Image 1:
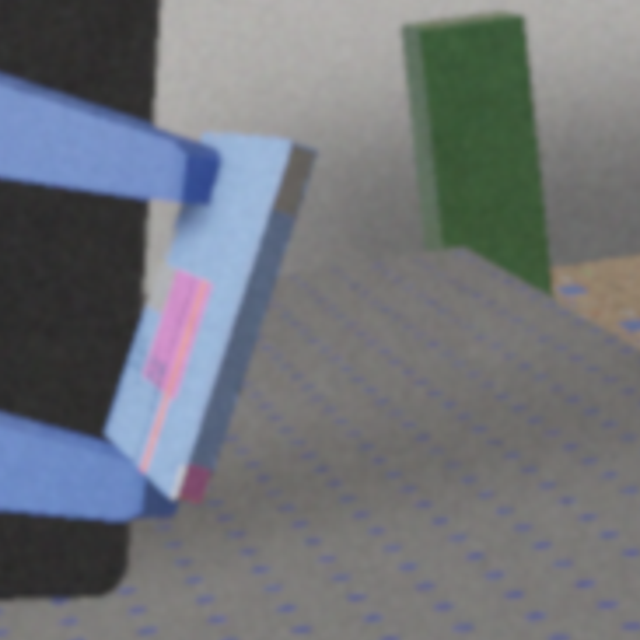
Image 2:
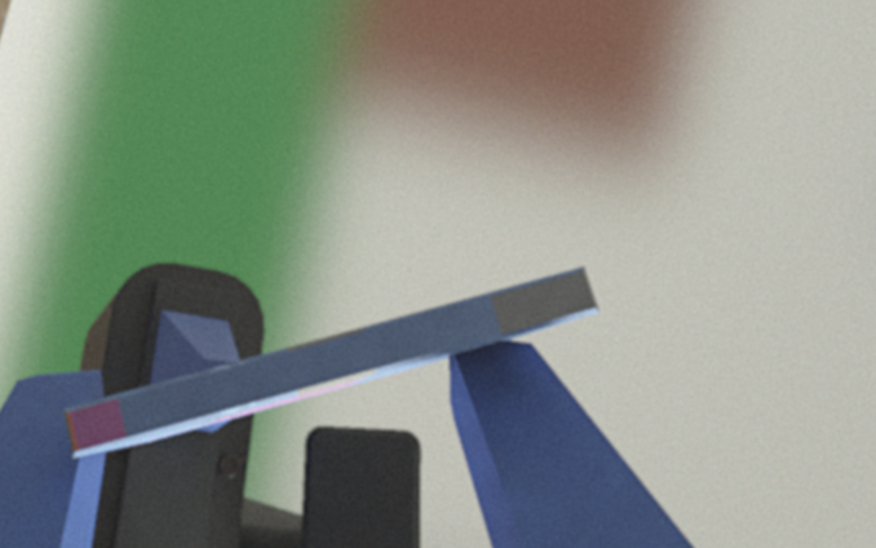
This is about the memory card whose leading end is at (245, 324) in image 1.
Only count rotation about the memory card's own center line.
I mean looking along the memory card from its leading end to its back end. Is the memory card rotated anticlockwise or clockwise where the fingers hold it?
Clockwise
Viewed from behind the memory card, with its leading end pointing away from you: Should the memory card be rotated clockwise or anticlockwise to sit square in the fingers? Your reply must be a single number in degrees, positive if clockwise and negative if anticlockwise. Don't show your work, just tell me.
11
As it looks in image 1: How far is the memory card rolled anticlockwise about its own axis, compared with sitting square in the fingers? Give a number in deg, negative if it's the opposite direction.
-11
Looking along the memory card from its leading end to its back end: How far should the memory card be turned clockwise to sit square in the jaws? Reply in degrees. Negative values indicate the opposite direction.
-11
